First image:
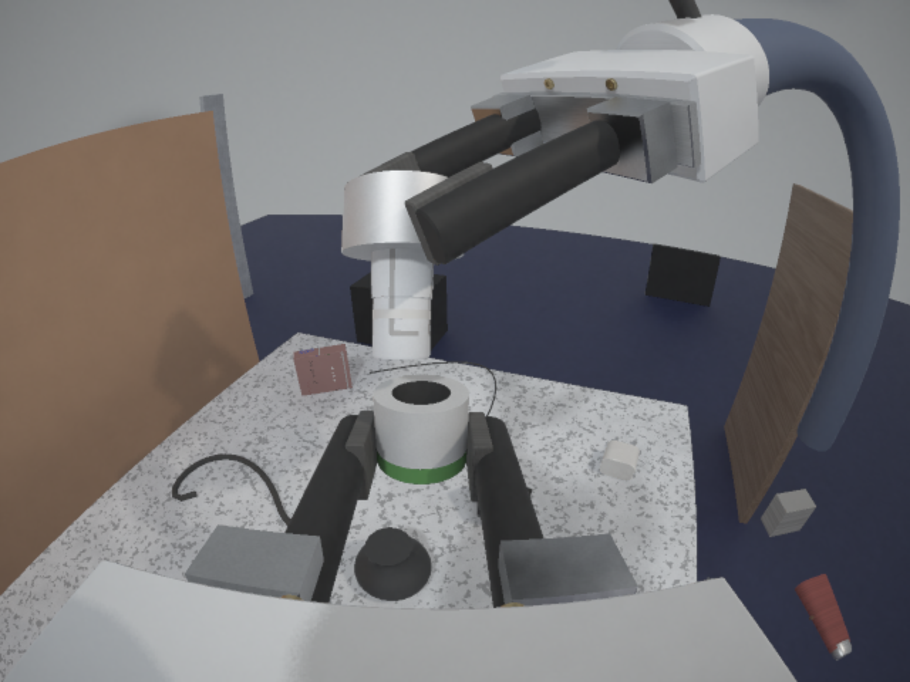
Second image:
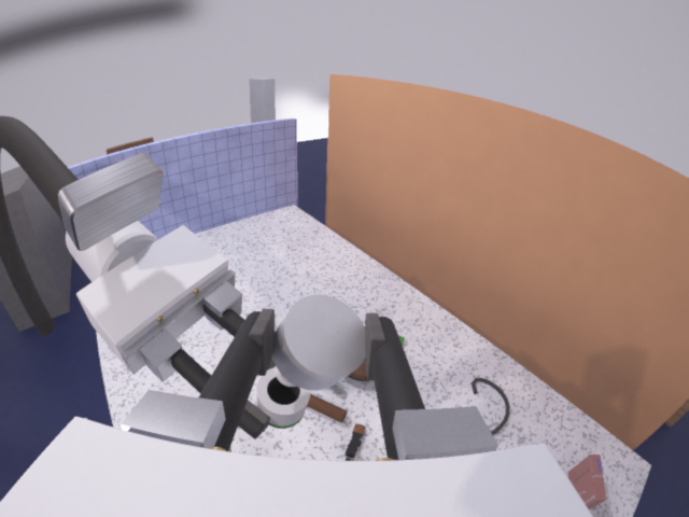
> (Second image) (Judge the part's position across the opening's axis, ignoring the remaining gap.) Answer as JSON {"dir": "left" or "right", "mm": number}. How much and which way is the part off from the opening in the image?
{"dir": "right", "mm": 1.9}
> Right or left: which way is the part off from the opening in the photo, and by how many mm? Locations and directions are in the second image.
Right, 1.9 mm
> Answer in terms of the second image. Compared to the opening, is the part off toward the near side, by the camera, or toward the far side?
Toward the far side, 6.2 mm.
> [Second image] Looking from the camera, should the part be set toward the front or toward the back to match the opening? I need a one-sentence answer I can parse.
It should be set toward the front.
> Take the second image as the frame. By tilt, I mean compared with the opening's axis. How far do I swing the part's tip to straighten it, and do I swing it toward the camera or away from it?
8°, toward the camera
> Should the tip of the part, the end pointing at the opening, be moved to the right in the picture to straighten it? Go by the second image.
Yes
